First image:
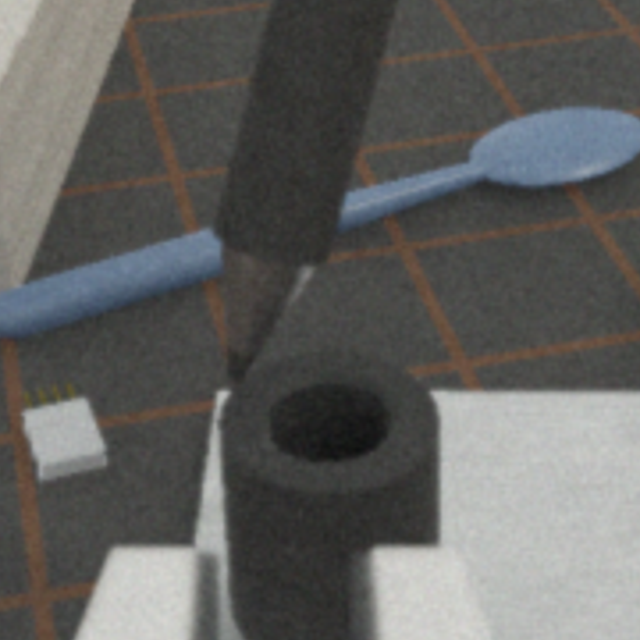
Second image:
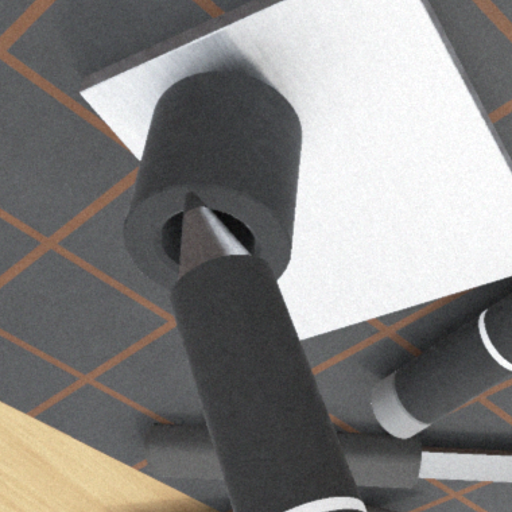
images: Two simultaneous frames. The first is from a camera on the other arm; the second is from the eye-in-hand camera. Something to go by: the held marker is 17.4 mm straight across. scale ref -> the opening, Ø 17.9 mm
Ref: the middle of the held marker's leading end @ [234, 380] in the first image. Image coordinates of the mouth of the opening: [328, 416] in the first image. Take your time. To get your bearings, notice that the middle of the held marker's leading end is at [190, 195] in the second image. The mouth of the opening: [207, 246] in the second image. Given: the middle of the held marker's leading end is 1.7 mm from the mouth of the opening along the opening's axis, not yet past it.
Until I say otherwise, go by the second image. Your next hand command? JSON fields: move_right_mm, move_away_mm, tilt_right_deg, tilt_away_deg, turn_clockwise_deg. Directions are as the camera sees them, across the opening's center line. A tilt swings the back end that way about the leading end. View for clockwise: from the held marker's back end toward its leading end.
{"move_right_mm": 4.8, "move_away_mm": 14.1, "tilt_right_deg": -23, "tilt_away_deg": -1, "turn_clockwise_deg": 0}
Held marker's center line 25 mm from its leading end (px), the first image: [277, 217]
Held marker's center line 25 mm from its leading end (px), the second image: [229, 308]
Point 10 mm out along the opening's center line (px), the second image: [200, 287]
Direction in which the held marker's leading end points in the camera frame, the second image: [-0.34, -0.76, 0.55]
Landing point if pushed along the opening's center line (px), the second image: [191, 188]
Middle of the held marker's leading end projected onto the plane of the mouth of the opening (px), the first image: [235, 390]
